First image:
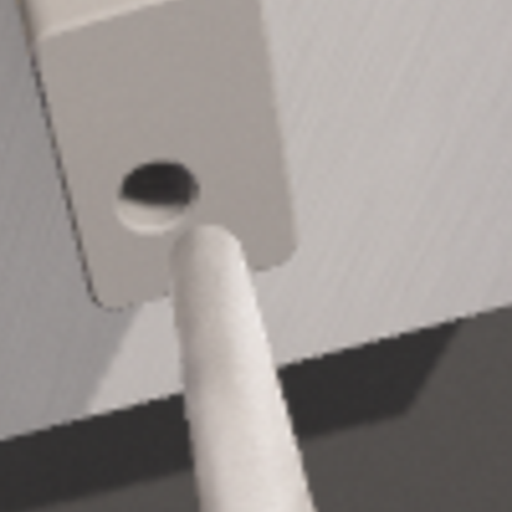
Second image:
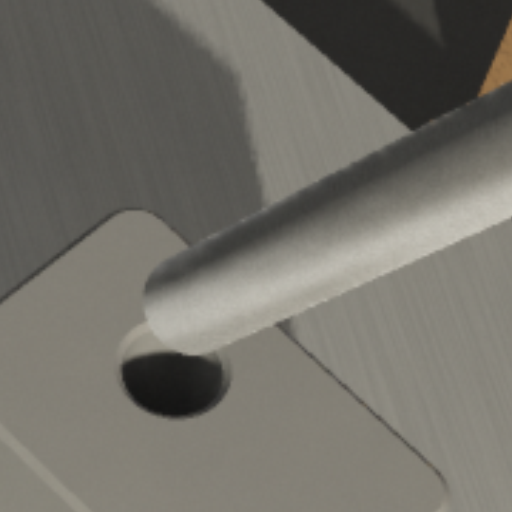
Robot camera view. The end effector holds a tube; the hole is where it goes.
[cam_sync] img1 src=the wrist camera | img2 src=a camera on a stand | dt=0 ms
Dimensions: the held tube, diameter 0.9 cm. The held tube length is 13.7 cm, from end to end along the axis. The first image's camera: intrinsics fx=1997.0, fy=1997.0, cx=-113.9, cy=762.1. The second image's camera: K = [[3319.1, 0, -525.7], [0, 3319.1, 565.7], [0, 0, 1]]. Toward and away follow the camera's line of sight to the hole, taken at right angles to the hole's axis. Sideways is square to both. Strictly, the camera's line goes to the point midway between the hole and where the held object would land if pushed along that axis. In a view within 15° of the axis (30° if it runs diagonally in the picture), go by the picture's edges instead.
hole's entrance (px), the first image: (156, 197)
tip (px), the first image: (205, 263)
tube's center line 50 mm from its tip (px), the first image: (231, 389)
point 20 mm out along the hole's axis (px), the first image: (183, 293)
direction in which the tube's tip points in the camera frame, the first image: [0.09, -0.47, 0.88]
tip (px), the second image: (190, 304)
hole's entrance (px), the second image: (173, 368)
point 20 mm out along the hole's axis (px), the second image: (210, 256)
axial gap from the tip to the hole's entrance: 17 mm
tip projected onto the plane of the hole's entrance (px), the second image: (159, 399)
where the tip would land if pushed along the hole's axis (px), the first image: (180, 180)
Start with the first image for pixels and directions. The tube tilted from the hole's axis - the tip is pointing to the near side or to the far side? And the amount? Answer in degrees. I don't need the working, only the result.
far side, 24 degrees
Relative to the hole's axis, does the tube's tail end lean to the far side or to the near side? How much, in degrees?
near side, 24 degrees
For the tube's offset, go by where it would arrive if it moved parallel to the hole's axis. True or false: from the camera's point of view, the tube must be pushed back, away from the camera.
True
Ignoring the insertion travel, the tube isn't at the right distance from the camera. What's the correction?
Move it farther from the camera.
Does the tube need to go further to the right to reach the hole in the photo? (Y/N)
N
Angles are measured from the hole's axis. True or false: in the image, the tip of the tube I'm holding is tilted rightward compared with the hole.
True
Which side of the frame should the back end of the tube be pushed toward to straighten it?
Right
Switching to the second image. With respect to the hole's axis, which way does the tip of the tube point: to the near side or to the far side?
far side
